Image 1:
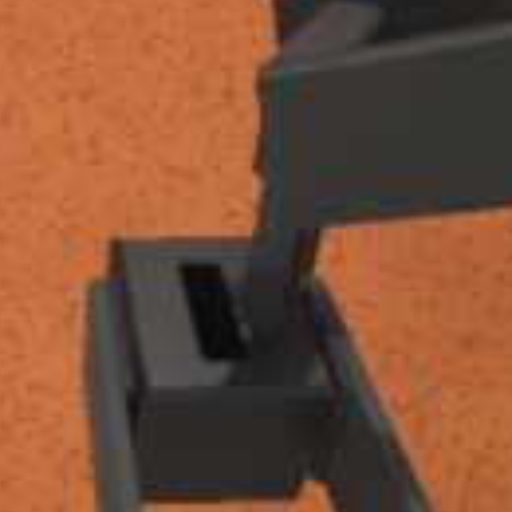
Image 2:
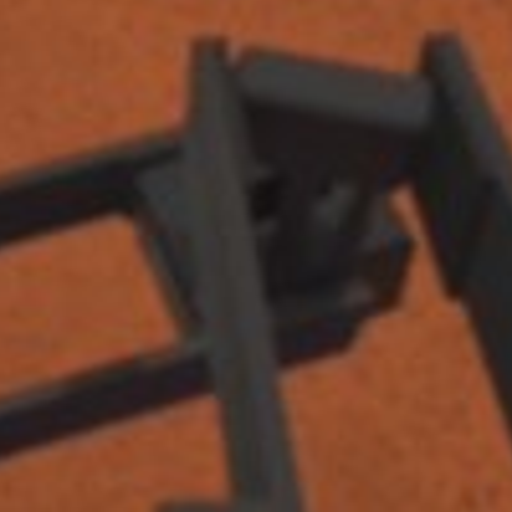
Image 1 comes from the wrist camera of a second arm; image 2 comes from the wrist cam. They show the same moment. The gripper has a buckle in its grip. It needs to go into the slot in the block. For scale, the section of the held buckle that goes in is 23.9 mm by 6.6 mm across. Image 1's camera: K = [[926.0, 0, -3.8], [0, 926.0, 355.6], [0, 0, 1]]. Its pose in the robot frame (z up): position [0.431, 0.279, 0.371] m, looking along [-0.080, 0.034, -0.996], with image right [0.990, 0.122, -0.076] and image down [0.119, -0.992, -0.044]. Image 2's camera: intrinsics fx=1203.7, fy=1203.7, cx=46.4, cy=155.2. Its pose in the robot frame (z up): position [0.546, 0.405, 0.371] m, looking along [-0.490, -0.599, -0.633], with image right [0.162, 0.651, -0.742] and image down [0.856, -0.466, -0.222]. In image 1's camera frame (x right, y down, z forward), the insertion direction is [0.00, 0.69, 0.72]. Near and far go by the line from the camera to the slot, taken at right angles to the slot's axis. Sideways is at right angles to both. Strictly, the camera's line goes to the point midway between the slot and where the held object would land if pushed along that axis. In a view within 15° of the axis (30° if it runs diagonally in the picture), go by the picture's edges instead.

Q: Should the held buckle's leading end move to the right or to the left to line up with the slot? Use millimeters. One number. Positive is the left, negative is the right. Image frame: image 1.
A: 10.2

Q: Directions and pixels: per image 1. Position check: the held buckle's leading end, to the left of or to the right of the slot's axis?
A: right

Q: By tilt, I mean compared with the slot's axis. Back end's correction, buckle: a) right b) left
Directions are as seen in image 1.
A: a

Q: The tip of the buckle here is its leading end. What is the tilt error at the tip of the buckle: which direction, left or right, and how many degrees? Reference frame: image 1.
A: Right, 4°

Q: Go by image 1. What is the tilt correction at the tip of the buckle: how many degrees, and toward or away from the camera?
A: 7° away from the camera

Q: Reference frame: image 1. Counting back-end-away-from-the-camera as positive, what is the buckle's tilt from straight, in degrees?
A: 7 degrees

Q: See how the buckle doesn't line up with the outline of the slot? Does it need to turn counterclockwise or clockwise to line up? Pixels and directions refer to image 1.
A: counterclockwise

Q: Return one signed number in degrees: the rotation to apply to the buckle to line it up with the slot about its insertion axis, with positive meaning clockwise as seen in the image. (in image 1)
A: -34

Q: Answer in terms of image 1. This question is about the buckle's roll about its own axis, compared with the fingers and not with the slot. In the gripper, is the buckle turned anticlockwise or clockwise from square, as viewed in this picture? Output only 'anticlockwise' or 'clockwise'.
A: clockwise

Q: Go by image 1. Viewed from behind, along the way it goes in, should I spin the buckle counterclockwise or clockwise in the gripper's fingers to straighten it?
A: counterclockwise

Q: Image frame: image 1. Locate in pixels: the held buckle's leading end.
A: (276, 295)

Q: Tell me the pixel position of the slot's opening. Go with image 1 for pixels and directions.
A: (211, 308)

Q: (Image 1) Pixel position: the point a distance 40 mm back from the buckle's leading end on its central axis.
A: (323, 72)

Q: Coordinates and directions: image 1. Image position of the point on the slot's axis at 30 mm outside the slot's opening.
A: (244, 166)

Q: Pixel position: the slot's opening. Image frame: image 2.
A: (260, 200)

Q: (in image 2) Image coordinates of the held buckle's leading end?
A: (284, 244)

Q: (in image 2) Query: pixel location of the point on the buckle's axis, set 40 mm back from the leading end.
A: (326, 108)

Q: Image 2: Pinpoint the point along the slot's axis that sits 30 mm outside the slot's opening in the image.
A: (263, 112)

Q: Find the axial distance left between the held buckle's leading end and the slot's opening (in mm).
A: 3.3 mm

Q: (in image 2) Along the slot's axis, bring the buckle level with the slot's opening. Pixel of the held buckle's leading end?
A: (283, 252)

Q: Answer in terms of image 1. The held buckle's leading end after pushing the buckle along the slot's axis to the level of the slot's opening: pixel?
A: (272, 309)

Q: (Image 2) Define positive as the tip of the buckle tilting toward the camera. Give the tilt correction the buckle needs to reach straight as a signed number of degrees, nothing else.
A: -4
